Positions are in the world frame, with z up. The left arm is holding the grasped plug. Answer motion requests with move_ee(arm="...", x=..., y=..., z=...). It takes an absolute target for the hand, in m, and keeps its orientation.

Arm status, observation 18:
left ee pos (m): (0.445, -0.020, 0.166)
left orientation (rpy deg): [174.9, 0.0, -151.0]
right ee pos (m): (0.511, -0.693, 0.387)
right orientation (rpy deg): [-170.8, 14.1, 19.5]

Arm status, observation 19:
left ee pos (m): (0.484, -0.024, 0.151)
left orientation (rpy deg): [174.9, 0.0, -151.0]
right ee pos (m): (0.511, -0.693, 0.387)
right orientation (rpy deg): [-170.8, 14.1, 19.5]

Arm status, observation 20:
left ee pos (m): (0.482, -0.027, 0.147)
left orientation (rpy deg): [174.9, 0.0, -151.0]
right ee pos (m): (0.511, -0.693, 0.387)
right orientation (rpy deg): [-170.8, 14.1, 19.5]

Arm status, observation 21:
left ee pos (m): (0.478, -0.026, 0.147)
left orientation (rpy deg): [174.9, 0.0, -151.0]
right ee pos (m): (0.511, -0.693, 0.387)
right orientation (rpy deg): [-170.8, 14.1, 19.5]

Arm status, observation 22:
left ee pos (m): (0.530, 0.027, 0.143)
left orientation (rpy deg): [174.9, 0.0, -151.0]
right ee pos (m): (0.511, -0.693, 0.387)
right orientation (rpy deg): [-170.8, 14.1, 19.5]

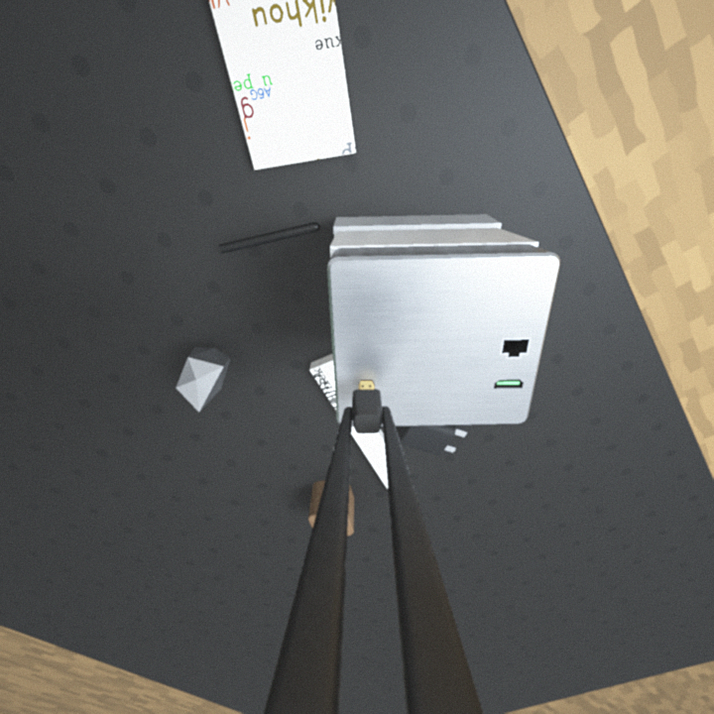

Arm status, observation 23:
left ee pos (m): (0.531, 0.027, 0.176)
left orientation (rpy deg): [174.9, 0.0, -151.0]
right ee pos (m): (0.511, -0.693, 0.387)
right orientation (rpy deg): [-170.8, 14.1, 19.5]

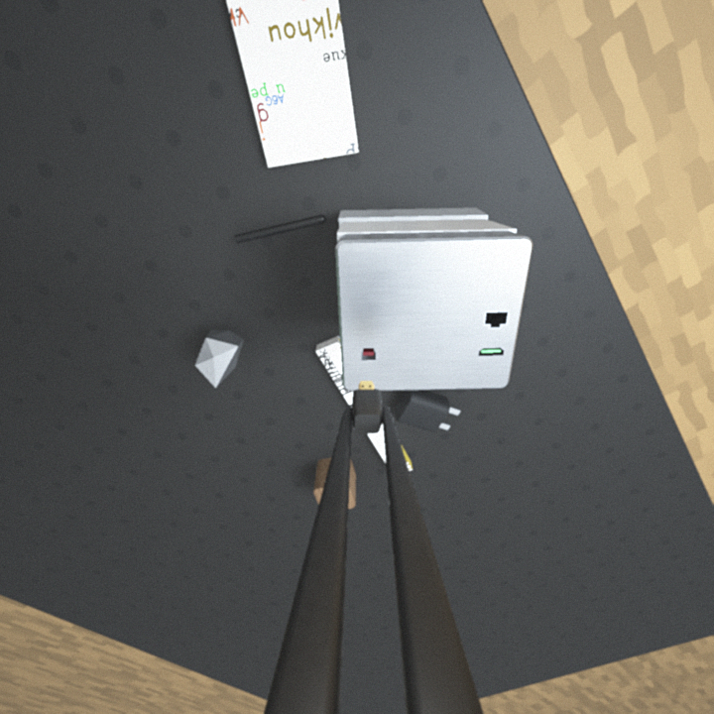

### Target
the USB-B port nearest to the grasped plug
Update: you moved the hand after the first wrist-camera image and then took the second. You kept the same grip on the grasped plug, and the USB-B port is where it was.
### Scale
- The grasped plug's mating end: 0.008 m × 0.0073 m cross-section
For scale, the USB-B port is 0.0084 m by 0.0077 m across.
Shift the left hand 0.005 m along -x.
move_ee(arm="left", x=0.526, y=0.027, z=0.176)
